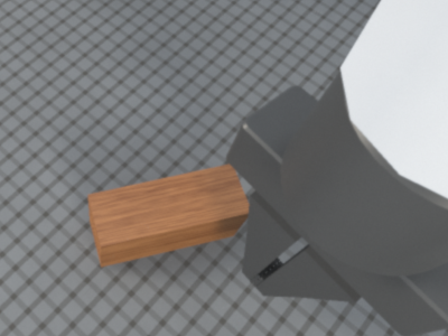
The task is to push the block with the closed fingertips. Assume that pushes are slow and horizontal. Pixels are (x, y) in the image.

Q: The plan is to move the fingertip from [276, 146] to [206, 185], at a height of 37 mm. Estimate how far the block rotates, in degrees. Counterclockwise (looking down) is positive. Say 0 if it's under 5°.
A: 0

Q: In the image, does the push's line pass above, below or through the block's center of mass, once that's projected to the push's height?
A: Through it

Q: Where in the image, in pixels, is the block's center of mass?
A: [164, 216]

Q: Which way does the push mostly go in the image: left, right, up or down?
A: left
